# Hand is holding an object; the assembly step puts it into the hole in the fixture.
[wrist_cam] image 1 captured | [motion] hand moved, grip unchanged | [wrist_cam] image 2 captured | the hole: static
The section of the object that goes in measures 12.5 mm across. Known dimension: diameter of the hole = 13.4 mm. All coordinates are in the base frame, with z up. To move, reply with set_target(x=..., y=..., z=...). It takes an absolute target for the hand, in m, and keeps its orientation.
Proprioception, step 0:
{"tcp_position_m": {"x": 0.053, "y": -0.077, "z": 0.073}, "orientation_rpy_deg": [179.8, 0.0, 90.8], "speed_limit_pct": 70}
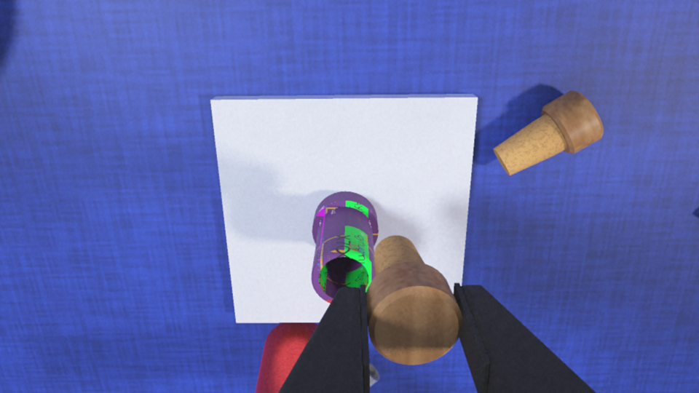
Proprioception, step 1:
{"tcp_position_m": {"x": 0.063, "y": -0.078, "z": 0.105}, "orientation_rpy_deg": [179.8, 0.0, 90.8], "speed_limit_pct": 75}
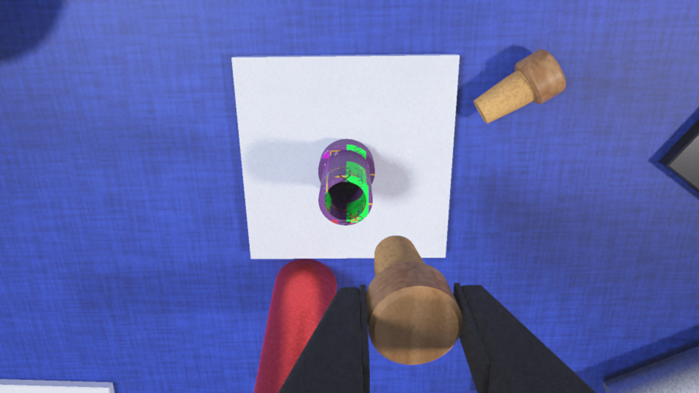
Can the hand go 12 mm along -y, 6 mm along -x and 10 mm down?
set_target(x=0.057, y=-0.090, z=0.095)
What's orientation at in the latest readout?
[179.8, 0.0, 90.8]
